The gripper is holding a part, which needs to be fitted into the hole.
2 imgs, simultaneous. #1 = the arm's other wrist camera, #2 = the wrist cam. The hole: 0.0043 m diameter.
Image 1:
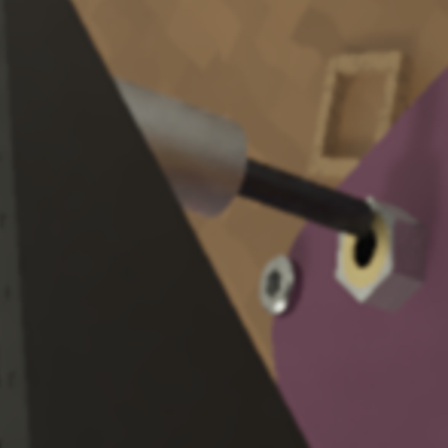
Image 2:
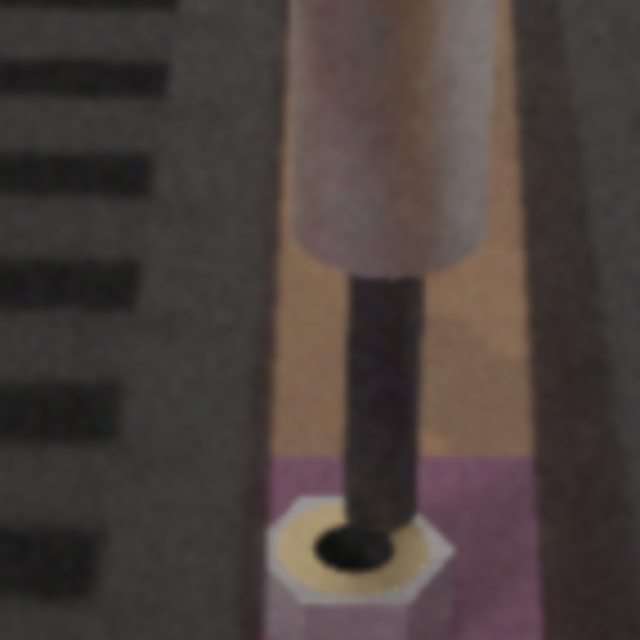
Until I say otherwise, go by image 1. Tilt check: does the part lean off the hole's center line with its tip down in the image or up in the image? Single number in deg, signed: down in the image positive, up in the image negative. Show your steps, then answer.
Tip at (366, 221)
20 mm back along its center line: (203, 162)
If it were straight, that would be at (203, 162)
The difference has a component of 0.0 px down in the image
At about 10.23 px/mm, that's 0.0 / 10.23 = 0.0 mm
Its back end leans asin(0.0 / 20) = 0° that way
Answer: 0
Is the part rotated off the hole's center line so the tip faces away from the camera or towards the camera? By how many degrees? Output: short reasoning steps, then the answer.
Tip at (366, 221)
20 mm back along its center line: (203, 162)
If it were straight, that would be at (203, 162)
The difference has a component of 0.0 px towards the camera
At about 4.73 px/mm, that's 0.0 / 4.73 = 0.0 mm
Its back end leans asin(0.0 / 20) = 0° that way
Answer: 0°
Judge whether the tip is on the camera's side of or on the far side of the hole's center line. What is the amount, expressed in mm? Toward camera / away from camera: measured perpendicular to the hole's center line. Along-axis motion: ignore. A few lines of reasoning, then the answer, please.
Image 1: tip at (366, 221), hole at (365, 248)
Image 2: tip at (379, 519), hole at (353, 549)
Let g be the gap along the axis, d the offset away from image 1's camera, and s the offset downward in image 1
s ≈ -2.6 mm
In image 1 it looks 0.5 mm out along the axis: 0.83 g + 0.56 d + 0.01 s = 0.5
In image 2 it looks 1.3 mm across the axis (right is positive): -0.71 d - 0.7 s = 1.3
Solving: g = 0.1 mm, d = 0.7 mm
Answer: Far side, 0.7 mm
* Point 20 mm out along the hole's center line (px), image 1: (200, 189)
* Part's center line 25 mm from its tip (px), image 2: (391, 103)
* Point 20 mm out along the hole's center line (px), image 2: (362, 217)
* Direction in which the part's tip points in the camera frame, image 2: [-0.02, 0.91, 0.42]
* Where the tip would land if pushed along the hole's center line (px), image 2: (379, 522)
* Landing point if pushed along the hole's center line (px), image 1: (367, 221)
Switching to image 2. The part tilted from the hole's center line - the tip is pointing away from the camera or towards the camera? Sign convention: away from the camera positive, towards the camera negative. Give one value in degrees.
0
